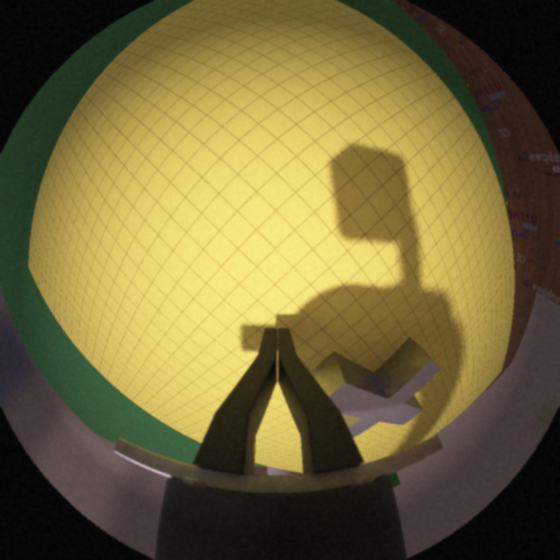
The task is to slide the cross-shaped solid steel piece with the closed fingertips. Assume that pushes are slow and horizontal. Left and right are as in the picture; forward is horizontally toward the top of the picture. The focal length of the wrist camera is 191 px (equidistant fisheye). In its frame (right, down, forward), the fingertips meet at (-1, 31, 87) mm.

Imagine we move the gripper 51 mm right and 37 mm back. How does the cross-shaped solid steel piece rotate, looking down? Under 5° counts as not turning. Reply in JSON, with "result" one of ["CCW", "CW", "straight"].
{"result": "straight"}
